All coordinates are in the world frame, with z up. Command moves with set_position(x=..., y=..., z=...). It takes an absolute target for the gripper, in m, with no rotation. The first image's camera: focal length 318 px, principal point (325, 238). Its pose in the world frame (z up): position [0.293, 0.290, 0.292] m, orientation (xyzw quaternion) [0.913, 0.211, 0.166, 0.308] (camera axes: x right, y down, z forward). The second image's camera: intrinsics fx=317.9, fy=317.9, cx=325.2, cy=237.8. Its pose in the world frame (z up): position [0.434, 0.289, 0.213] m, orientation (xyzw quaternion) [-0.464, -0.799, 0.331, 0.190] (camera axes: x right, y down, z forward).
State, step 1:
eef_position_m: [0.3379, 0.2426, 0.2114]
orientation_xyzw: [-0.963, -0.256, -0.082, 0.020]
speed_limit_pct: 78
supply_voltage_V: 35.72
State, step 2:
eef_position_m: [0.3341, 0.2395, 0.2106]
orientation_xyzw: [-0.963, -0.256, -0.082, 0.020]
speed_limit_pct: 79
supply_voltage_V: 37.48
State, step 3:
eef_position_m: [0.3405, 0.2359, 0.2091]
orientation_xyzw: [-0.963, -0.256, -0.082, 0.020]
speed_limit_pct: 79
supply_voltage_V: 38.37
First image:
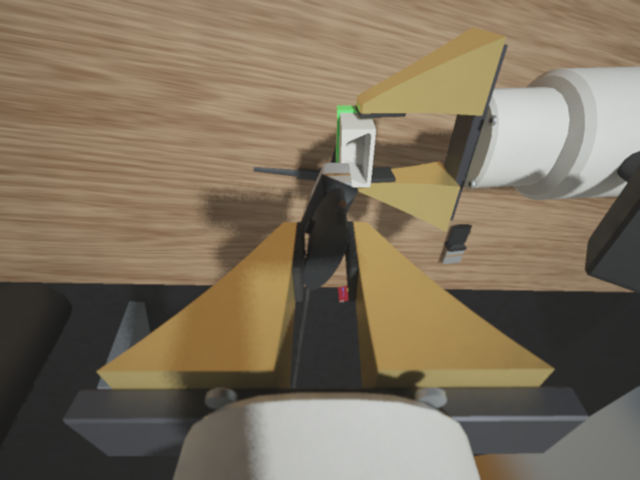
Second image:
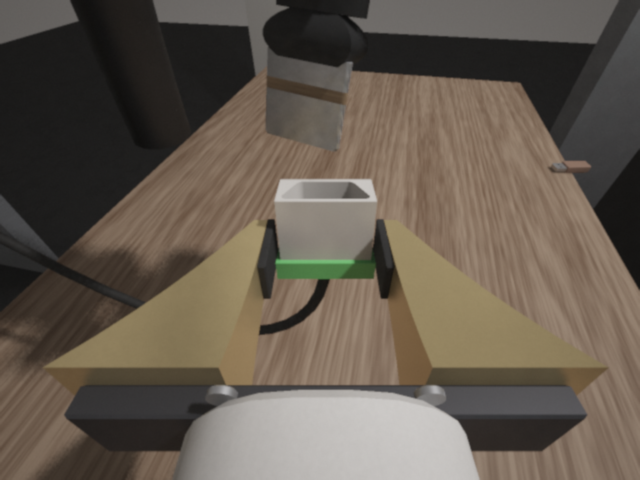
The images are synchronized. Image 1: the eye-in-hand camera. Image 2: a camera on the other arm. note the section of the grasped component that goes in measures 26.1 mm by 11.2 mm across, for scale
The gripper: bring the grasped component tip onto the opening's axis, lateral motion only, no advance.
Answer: set_position(x=0.3497, y=0.2484, z=0.2115)
